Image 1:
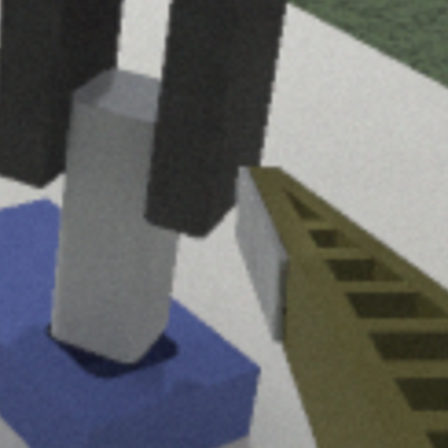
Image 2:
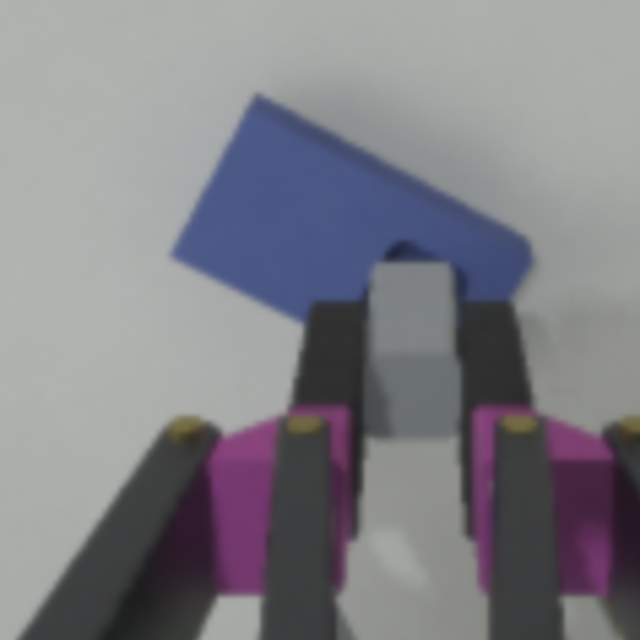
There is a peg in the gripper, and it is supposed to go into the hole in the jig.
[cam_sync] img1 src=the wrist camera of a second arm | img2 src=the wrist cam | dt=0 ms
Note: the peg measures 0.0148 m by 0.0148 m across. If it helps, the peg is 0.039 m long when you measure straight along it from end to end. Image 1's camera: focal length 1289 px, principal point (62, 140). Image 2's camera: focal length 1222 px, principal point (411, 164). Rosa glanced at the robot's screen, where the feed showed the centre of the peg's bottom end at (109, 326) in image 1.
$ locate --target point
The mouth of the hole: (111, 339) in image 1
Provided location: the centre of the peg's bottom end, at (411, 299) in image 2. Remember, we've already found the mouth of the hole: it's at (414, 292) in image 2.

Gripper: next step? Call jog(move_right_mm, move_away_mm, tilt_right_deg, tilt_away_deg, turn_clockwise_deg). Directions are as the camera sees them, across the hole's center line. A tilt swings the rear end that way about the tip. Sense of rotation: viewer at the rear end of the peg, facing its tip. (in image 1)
jog(0.6, 0.2, 0, 0, 29)
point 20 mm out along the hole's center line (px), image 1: (125, 225)
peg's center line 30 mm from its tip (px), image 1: (129, 150)
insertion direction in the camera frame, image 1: [-0.08, 0.90, 0.42]
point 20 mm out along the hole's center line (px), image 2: (414, 337)
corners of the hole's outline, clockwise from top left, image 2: (396, 234), (476, 276), (431, 349), (353, 309)
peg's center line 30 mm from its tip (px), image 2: (411, 372)
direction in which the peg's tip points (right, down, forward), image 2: [0.00, -0.28, 0.96]
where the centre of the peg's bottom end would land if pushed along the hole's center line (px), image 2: (411, 294)
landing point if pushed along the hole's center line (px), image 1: (107, 339)

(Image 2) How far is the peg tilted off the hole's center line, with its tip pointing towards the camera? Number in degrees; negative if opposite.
0
